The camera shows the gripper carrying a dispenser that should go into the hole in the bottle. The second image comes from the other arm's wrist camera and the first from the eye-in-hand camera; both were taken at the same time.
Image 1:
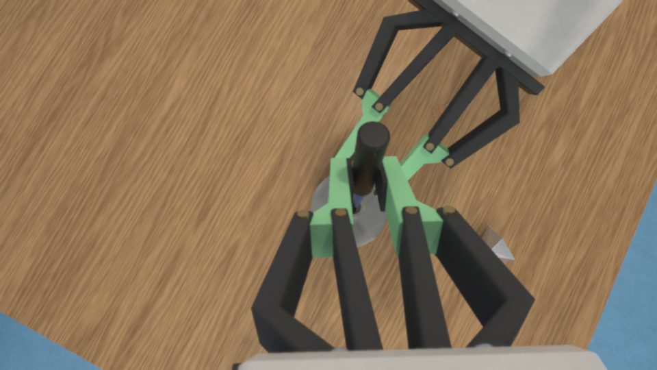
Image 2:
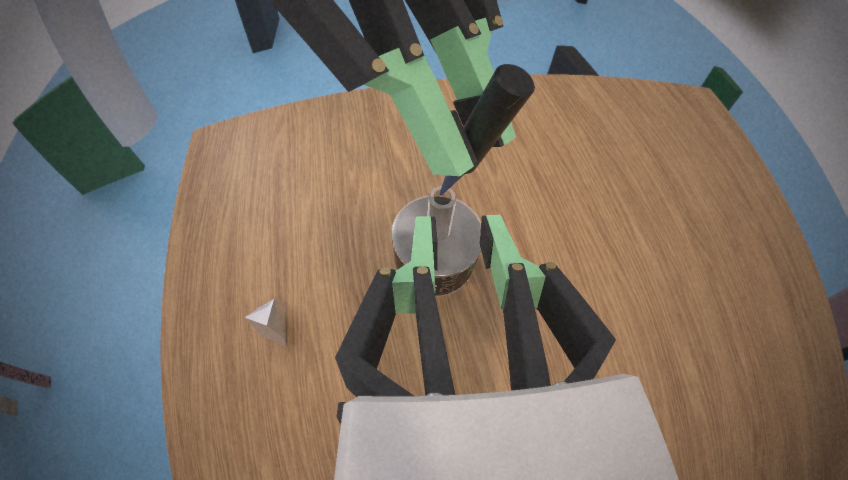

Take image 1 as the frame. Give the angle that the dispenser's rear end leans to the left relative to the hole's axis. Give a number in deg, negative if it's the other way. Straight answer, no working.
1
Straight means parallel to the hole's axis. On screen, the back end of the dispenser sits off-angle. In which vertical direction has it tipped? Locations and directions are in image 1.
Up
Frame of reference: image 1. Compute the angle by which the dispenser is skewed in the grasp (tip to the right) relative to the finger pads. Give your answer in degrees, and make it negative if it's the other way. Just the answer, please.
-1
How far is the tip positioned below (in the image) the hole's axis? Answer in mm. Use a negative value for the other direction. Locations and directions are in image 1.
0.0
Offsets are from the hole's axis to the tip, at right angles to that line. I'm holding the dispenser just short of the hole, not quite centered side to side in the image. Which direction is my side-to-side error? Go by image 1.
Rightward.
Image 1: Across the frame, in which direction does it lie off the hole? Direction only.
right
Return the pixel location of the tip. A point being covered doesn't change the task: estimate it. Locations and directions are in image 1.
(356, 206)
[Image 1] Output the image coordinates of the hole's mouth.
(353, 206)
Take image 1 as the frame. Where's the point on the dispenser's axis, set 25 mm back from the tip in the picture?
(359, 193)
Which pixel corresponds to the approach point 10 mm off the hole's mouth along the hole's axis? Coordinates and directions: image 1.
(354, 205)
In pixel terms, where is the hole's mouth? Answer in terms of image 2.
(442, 197)
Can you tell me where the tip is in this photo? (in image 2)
(441, 193)
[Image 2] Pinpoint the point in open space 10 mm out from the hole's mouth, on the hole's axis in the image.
(443, 186)
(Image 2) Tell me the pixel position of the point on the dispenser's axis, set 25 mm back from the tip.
(454, 173)
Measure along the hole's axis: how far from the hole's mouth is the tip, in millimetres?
4.6 mm
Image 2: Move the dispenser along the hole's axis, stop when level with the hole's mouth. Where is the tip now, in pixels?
(440, 198)
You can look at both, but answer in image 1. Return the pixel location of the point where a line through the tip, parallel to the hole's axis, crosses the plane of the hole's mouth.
(355, 206)
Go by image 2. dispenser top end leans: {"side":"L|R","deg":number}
{"side":"R","deg":12}
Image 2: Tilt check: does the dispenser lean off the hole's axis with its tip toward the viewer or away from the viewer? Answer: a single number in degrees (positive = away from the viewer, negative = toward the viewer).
10
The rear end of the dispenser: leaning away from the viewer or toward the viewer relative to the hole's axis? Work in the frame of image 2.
toward
